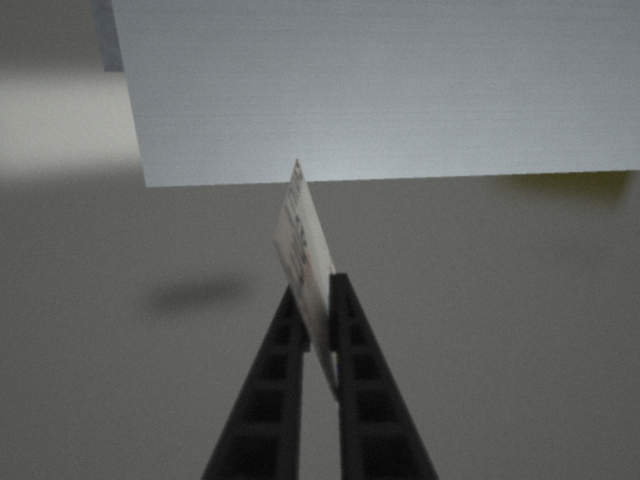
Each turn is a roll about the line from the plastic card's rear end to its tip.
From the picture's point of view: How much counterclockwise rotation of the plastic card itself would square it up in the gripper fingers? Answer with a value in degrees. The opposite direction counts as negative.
-17
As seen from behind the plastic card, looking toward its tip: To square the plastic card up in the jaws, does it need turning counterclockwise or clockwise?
clockwise
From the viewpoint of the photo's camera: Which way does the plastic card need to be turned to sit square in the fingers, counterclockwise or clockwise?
clockwise
